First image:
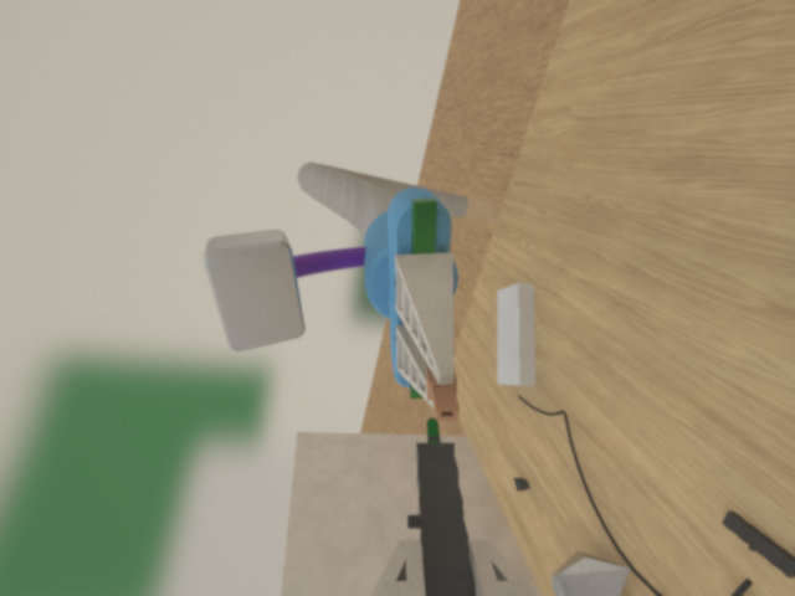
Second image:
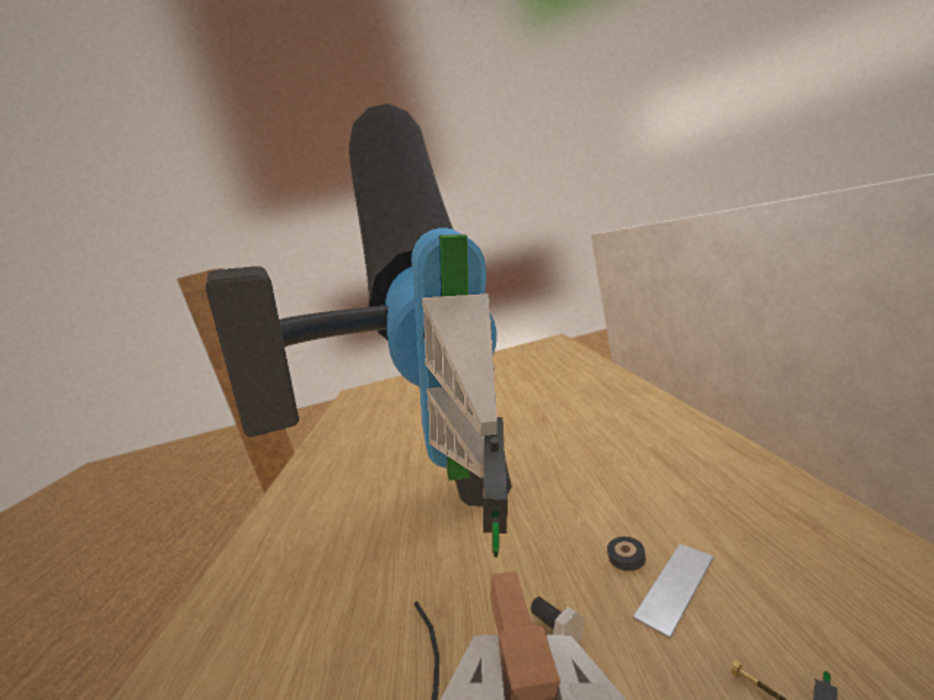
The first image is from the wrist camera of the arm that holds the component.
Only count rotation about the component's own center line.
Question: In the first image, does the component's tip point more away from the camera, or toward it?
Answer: away
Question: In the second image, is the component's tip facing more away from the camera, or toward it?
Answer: toward
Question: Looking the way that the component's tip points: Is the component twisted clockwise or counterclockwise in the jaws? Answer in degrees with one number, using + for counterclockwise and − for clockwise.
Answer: 0.1
